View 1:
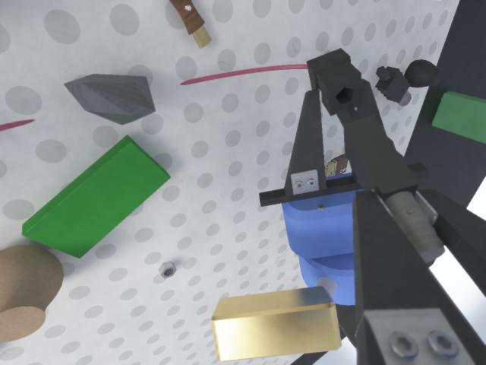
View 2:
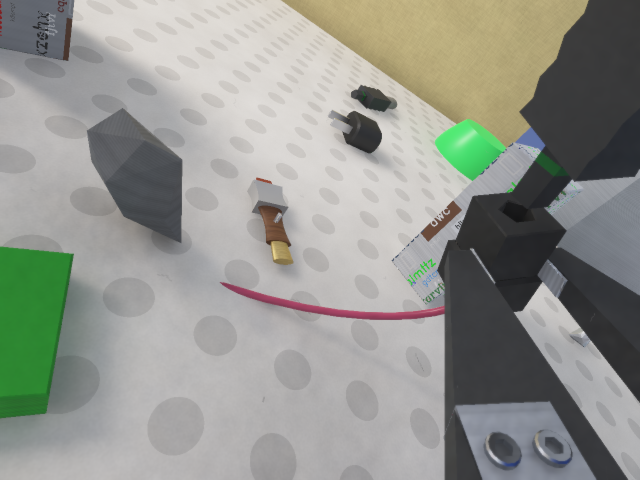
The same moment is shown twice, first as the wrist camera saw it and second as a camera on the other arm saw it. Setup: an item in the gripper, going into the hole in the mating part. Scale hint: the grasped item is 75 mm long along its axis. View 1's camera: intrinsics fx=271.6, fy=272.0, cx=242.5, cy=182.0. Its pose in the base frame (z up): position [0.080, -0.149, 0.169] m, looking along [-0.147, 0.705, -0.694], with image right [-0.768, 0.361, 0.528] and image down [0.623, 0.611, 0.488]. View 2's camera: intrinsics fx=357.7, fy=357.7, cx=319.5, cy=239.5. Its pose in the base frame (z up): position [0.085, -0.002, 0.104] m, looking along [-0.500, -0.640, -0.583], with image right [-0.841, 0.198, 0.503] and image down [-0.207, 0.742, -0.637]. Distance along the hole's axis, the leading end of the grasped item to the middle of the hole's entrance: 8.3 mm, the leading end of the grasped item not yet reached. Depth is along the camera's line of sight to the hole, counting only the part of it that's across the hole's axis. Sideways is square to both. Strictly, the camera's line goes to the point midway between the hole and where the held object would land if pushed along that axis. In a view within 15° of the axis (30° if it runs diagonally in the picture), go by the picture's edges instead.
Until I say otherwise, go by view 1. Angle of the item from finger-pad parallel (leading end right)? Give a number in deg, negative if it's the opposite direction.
-6.4
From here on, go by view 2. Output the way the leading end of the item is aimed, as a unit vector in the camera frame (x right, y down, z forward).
[-0.06, 0.58, 0.81]
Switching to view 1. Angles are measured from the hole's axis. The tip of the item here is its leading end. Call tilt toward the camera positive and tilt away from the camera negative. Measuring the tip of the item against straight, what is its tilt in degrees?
+10.5°
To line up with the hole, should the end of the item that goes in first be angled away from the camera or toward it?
away
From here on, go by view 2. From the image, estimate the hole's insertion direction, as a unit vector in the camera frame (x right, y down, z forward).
[-0.02, 0.73, 0.69]
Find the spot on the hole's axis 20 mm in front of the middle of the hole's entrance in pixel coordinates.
(552, 144)
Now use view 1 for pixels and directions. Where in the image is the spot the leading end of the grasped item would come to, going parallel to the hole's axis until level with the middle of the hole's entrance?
(339, 105)
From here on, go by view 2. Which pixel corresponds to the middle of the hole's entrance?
(517, 211)
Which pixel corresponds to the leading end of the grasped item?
(529, 197)
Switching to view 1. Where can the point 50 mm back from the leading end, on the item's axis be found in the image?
(392, 194)
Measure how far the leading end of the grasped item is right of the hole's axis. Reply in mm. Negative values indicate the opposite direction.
-5
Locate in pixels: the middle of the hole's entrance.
(345, 96)
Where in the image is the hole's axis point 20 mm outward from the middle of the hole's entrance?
(360, 115)
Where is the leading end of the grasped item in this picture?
(345, 113)
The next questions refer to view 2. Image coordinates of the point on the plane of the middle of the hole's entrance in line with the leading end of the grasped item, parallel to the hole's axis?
(515, 222)
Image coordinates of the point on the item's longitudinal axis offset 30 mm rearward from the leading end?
(619, 83)
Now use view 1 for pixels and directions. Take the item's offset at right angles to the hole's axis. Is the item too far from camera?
Yes
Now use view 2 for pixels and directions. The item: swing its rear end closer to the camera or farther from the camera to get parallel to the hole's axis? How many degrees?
farther, 7.4 degrees
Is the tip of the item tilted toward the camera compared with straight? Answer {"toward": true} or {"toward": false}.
{"toward": false}
